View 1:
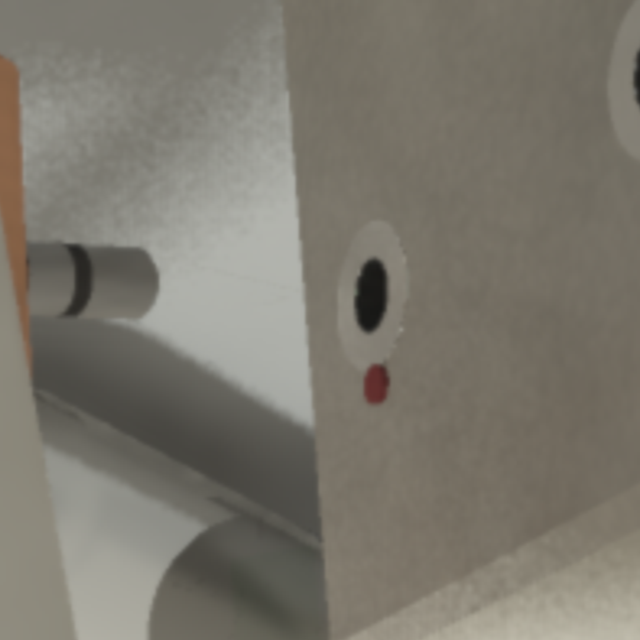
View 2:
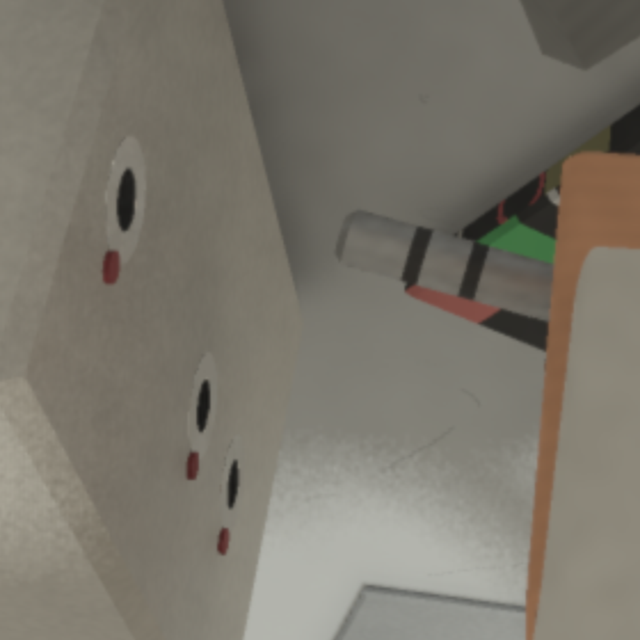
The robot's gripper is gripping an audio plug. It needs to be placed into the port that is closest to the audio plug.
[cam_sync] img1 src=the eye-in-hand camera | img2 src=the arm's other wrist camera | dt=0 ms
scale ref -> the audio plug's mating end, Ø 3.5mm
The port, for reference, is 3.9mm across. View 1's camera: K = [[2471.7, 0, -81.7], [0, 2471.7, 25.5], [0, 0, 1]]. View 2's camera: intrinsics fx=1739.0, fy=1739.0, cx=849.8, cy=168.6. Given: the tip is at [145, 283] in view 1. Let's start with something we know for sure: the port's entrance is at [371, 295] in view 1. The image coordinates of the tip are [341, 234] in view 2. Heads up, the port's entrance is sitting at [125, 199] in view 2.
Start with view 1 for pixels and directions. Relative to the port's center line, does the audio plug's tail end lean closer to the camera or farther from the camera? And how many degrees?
13 degrees closer
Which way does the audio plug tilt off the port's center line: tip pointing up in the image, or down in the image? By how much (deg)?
3 degrees up
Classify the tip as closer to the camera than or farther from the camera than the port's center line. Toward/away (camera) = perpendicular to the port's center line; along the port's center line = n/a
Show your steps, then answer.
View 1: tip at [145, 283], port at [371, 295]
View 2: tip at [341, 234], port at [125, 199]
Let g be the gap along the axis, d the offset away from view 1's camera, and s the offset downward in view 1
s ≈ 0.7 mm
In view 1 it looks 10.8 mm out along the axis: 0.9 g + 0.44 d = 10.8
In view 2 it looks 1.4 mm across the axis (down is positive): -0.84 d + 0.55 s = 1.4
Solving: g = 12.6 mm, d = -1.2 mm
=> closer
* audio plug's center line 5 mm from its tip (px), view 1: [58, 279]
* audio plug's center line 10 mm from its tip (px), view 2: [502, 279]
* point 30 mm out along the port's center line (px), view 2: [630, 227]
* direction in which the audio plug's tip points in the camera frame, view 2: [-0.94, -0.28, -0.18]
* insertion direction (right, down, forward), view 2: [-0.99, -0.06, -0.11]
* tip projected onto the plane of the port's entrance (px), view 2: [124, 222]
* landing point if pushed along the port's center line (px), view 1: [380, 311]
